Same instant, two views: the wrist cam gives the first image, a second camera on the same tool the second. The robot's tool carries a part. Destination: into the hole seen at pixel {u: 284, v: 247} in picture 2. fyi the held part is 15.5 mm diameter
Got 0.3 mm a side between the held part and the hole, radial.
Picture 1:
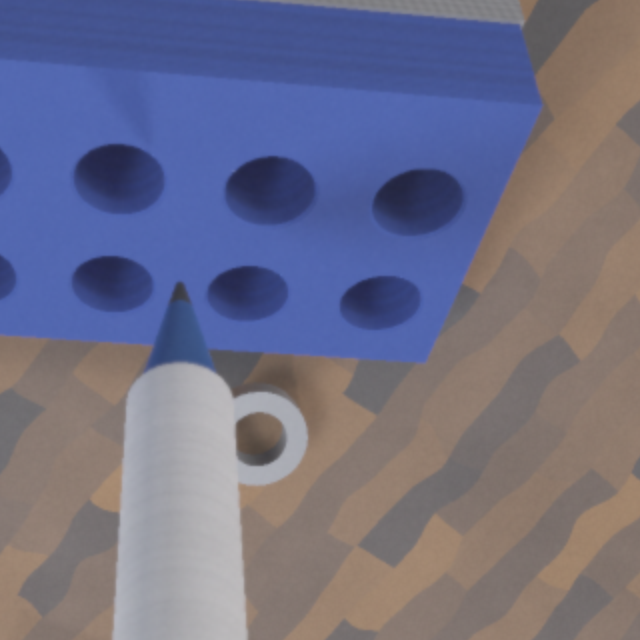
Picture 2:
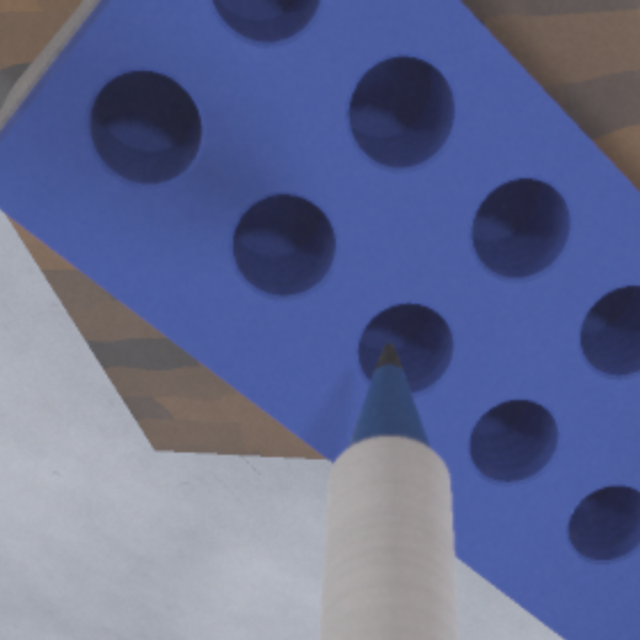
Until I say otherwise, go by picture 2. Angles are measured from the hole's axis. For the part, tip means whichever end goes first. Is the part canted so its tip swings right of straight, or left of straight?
Right
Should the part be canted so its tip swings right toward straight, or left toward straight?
Left
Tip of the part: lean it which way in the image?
Left
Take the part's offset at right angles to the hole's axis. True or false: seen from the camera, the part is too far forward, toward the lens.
False
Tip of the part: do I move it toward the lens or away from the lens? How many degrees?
Away from the lens, 8°
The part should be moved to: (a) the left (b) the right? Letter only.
a
